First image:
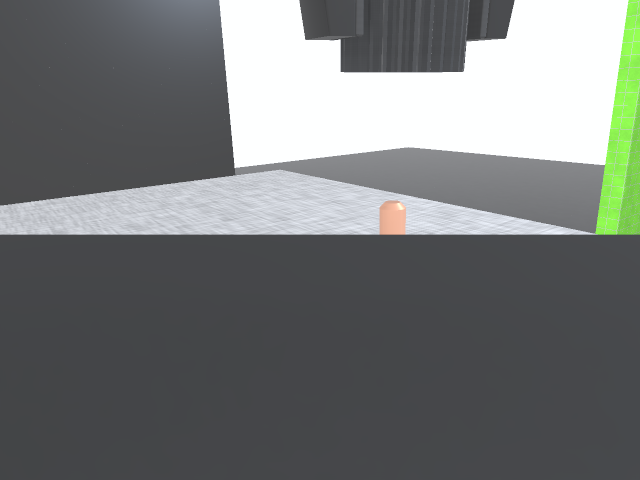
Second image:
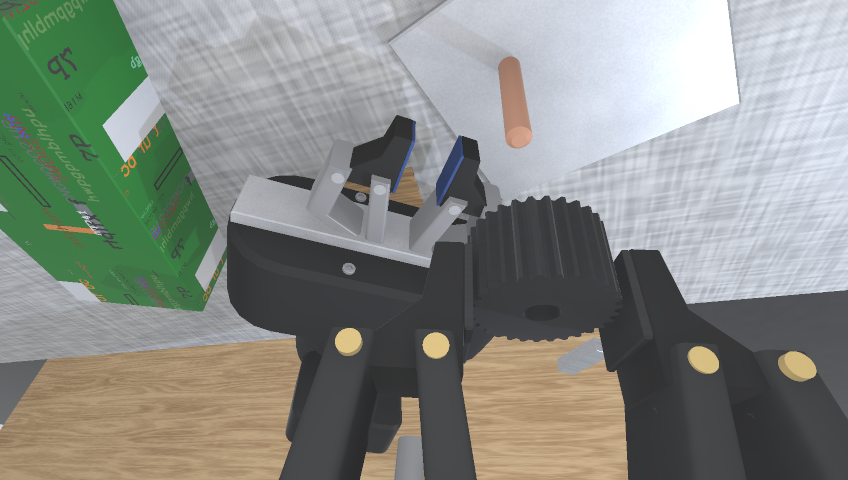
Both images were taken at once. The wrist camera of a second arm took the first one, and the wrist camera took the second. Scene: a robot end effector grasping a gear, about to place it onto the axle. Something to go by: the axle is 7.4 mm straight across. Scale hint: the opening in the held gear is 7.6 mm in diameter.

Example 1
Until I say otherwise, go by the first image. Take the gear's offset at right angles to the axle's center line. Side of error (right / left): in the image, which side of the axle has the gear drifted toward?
Right
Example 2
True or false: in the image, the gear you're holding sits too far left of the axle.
False
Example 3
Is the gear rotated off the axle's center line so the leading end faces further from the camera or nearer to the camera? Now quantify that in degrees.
further, 3 degrees
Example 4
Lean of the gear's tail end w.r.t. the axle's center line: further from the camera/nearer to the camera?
nearer
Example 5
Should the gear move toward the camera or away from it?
away
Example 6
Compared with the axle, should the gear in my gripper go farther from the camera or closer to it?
It should go farther from the camera.
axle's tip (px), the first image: [392, 201]
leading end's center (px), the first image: [401, 71]
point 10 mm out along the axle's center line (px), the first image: [392, 166]
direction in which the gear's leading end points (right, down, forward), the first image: [0.00, 0.93, 0.36]
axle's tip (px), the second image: [519, 141]
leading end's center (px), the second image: [533, 240]
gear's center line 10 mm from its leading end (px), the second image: [537, 276]
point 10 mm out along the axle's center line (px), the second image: [522, 164]
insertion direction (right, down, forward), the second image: [0.07, -0.78, 0.62]
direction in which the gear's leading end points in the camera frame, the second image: [0.06, -0.82, 0.57]
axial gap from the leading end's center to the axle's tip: 0.0341 m
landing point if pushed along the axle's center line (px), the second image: [520, 148]
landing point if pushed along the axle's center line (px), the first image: [399, 203]
